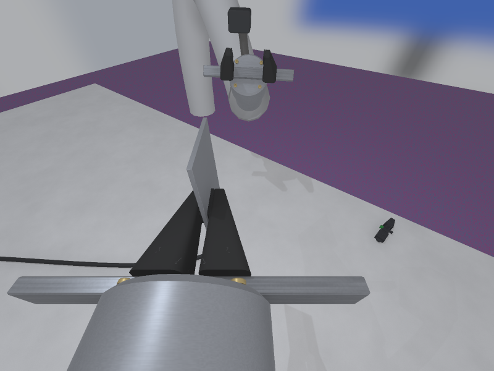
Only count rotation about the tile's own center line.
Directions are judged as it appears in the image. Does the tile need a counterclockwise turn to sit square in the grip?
No
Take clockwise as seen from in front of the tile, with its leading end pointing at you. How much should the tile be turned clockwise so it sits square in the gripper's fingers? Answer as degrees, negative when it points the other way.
-2
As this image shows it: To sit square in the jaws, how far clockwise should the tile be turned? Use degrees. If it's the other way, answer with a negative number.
+2
